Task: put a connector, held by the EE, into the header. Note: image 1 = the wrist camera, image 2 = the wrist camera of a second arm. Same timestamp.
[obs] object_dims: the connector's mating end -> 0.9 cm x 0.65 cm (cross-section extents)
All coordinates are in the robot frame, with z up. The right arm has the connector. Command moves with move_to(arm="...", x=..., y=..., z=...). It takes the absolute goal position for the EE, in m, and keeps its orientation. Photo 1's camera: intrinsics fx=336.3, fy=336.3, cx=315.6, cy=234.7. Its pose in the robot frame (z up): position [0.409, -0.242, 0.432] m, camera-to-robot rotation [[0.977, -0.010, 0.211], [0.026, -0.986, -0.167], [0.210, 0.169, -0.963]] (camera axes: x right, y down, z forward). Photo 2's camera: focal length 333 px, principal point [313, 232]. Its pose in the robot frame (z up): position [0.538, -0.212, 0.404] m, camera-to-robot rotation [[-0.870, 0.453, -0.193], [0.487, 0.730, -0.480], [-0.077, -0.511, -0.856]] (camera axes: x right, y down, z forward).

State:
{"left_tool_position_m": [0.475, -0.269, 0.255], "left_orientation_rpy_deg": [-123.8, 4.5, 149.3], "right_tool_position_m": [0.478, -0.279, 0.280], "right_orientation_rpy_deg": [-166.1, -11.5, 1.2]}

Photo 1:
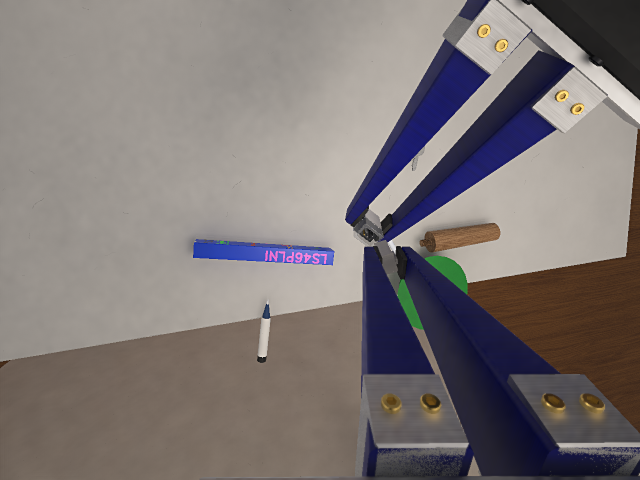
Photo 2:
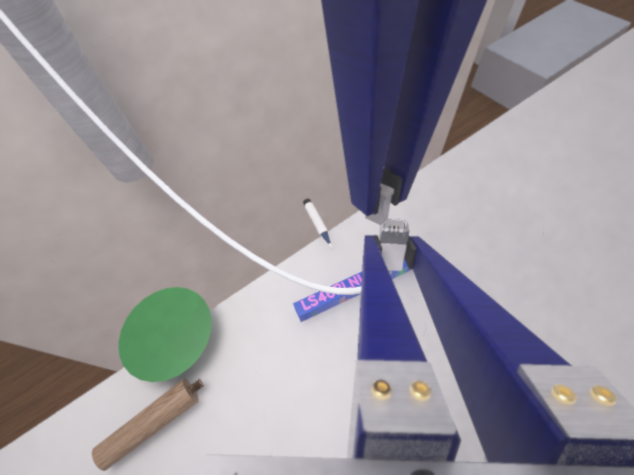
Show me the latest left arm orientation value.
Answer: [-123.8, 4.5, 149.3]
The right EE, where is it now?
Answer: [0.478, -0.279, 0.280]
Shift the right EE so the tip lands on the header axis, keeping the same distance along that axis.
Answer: move_to(arm="right", x=0.471, y=-0.274, z=0.280)
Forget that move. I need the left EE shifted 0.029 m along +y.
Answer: move_to(arm="left", x=0.475, y=-0.240, z=0.255)
